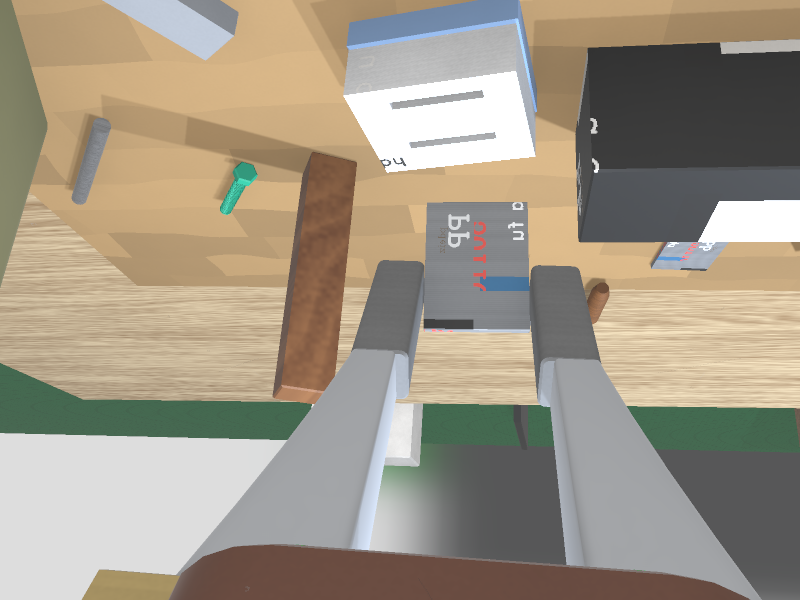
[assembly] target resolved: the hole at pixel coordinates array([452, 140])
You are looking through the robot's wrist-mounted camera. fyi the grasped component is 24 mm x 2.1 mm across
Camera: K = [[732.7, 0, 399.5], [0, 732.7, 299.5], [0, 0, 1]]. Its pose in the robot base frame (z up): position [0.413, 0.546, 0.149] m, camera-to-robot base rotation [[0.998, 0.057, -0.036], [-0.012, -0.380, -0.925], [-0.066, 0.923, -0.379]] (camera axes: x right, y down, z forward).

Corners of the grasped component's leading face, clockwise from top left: (426, 201), (527, 201), (526, 205), (427, 205)
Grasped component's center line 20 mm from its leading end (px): (476, 281)
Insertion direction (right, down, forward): [0.07, -0.92, 0.38]
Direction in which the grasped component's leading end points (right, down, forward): [0.04, -0.95, 0.32]
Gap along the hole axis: 32 mm
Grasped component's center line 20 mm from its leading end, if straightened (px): (474, 279)

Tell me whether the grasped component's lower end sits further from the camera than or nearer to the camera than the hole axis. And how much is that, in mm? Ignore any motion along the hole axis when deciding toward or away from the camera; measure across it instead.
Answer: 20 mm nearer

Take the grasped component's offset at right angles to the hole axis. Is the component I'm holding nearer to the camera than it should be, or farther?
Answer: It's nearer than it should be.

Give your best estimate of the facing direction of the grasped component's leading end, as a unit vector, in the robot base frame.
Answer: [-0.03, 0.06, -1.00]

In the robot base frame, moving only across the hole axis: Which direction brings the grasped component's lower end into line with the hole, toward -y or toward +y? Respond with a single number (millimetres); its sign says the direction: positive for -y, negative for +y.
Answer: +20

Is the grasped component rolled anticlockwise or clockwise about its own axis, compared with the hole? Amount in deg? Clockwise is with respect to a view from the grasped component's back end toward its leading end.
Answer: 12° clockwise

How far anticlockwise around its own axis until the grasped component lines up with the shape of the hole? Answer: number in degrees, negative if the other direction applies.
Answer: +12

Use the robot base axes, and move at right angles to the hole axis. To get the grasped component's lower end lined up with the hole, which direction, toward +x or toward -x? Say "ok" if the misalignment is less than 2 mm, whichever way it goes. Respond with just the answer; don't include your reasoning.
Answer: -x

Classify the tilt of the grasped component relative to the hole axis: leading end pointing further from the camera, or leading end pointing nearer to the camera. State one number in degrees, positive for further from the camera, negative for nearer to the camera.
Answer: -4

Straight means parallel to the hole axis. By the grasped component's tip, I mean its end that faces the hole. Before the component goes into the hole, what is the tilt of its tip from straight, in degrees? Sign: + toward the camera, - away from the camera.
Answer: +4°
